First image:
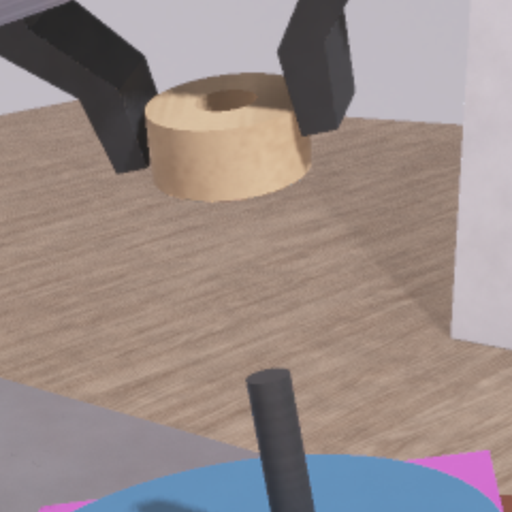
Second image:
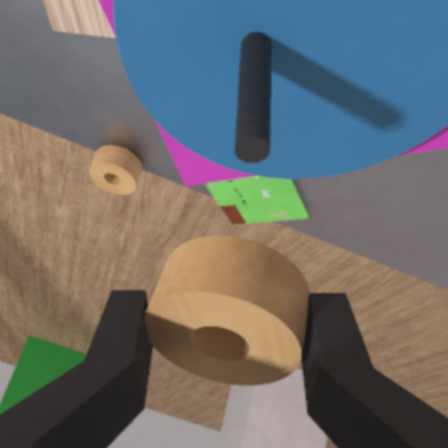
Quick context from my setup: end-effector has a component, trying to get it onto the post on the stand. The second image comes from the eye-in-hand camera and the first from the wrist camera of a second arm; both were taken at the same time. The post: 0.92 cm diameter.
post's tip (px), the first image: (267, 375)
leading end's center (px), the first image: (231, 170)
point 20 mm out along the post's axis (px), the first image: (250, 283)
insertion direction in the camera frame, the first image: [0.24, 0.92, 0.31]
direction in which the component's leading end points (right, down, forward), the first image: [0.17, 0.84, 0.52]
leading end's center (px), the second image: (234, 288)
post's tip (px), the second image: (252, 150)
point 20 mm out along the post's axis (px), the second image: (249, 212)
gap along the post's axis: 44.3 mm
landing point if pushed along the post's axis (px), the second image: (242, 131)
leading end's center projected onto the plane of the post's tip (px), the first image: (270, 386)
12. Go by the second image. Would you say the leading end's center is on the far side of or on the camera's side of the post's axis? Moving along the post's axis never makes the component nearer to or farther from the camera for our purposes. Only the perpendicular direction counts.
camera's side
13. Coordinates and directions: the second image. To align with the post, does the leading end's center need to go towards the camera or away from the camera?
away
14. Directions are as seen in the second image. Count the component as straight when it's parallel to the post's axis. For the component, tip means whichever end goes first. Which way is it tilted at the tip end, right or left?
right
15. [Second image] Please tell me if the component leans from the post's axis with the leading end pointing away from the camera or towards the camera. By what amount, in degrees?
away, 10°
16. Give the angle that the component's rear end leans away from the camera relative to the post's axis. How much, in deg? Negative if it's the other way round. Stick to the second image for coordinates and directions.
-10
